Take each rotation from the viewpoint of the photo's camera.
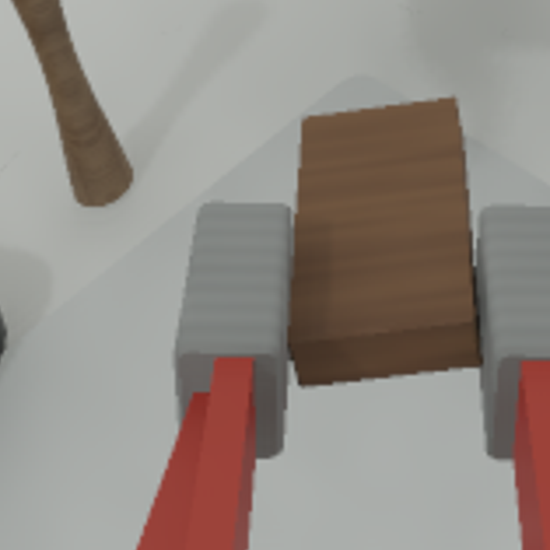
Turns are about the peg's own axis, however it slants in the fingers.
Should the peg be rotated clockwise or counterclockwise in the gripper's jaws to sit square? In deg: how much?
clockwise, 10 degrees
